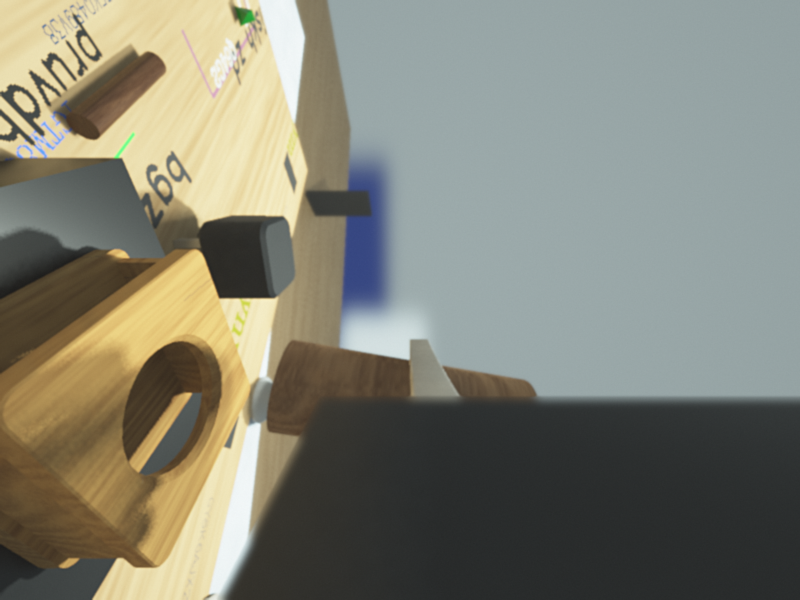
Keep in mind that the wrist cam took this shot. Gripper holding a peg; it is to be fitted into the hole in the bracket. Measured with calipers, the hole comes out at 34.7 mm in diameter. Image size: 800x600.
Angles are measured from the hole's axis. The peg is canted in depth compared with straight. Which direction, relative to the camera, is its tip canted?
Toward the camera
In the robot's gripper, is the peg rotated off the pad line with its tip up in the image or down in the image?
up
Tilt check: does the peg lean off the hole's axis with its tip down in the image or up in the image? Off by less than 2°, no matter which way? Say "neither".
up
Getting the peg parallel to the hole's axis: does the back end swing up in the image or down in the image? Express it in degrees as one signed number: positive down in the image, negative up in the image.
-8.9
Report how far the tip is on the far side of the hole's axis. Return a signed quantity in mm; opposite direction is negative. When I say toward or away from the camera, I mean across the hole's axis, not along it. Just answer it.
16.9
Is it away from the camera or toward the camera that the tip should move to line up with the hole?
toward
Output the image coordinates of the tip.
(283, 384)
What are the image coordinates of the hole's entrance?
(182, 404)
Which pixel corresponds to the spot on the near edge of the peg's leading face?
(272, 383)
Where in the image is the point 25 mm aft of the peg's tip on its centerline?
(358, 396)
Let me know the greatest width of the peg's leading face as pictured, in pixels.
95 px
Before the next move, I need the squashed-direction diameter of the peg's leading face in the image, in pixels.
19 px
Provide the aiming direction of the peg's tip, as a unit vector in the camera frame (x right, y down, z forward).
[-0.98, -0.19, -0.09]
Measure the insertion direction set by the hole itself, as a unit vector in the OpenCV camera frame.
[-1.00, 0.00, 0.00]
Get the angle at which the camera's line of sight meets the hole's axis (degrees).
57.4°
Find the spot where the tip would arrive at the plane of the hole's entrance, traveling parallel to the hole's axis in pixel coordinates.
(218, 384)
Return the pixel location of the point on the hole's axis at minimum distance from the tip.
(260, 404)
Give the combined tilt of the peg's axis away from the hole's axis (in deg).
11.7°
